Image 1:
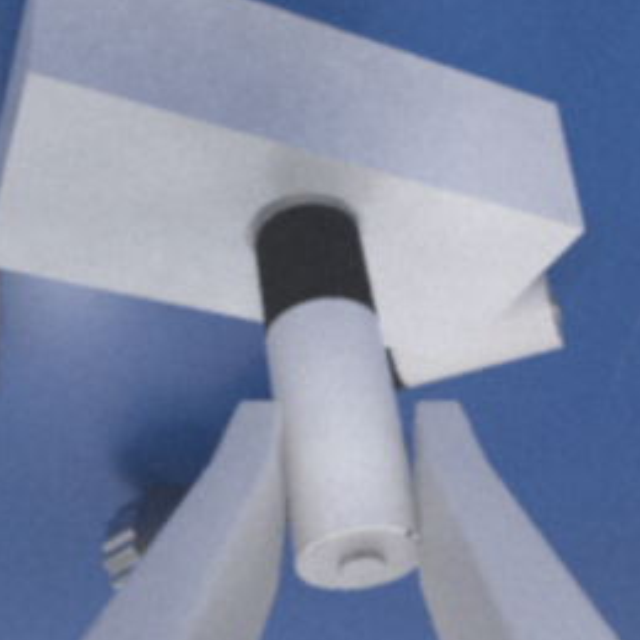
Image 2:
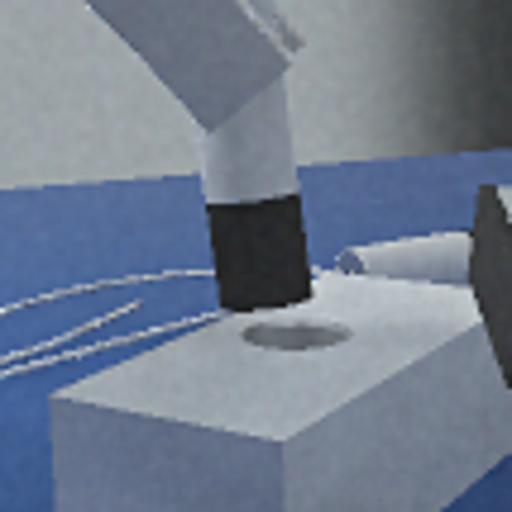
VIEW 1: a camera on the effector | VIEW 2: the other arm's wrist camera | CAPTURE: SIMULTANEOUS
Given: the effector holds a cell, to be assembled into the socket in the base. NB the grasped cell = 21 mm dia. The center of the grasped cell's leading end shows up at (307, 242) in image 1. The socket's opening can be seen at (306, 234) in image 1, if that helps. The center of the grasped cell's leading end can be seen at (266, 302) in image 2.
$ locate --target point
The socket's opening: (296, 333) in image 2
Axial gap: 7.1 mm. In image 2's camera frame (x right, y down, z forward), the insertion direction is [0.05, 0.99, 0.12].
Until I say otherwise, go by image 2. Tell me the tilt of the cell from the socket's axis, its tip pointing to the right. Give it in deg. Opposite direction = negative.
5

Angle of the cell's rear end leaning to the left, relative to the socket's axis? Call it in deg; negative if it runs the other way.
5

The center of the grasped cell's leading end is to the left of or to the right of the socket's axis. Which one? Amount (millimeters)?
left, 6.4 mm

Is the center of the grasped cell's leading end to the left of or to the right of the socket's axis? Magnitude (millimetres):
left, 6.4 mm

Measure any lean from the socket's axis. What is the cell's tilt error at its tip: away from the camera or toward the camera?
The tip is off by 5° toward the camera.

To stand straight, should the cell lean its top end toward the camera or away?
toward

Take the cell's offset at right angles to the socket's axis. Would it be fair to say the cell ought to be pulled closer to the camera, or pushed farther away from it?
pulled

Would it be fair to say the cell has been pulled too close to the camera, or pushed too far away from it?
pushed

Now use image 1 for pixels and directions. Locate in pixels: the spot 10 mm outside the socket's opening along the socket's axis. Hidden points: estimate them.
(308, 274)

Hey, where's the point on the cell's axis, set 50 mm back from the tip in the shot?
(343, 455)

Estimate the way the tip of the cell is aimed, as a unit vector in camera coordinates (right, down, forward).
[-0.14, -0.83, 0.54]

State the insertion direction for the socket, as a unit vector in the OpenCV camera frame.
[-0.07, -0.88, 0.46]

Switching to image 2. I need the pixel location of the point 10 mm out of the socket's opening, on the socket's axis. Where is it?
(295, 290)

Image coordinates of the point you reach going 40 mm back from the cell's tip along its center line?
(242, 126)

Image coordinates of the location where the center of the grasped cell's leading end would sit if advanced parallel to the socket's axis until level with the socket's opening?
(267, 333)

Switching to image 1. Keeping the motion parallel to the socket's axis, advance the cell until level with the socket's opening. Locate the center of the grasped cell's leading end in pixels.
(305, 213)

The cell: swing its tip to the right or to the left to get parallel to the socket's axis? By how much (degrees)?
right, 4°

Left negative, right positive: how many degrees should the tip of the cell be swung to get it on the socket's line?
4°
